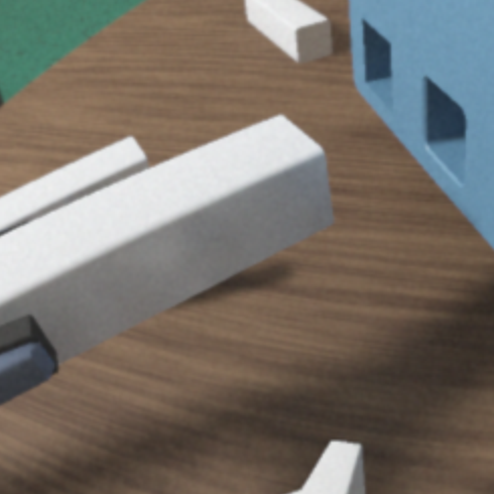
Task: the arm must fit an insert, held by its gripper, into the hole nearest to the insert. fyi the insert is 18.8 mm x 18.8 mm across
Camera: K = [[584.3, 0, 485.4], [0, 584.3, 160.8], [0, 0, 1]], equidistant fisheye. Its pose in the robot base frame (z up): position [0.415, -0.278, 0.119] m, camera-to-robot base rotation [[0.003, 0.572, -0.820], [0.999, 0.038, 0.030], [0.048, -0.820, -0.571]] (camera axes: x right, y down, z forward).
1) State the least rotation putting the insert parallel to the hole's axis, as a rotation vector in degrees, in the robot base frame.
[0, 0, -14]
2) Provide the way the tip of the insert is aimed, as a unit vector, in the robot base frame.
[-0.70, 0.71, -0.01]
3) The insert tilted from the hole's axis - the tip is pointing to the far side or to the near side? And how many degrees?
11° to the far side
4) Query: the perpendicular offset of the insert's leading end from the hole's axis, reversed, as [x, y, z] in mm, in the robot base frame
[-0.1, -0.1, 0.0]
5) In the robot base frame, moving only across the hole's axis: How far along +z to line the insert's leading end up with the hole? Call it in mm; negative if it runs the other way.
0.0
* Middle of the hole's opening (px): (442, 131)
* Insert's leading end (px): (305, 169)
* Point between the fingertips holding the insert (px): (40, 291)
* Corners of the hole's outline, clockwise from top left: (423, 75), (465, 113), (462, 188), (424, 145)
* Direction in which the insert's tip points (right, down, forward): [0.71, -0.37, 0.60]
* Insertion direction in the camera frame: [0.85, -0.26, 0.45]
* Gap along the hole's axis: 32.0 mm
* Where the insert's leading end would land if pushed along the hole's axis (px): (443, 131)
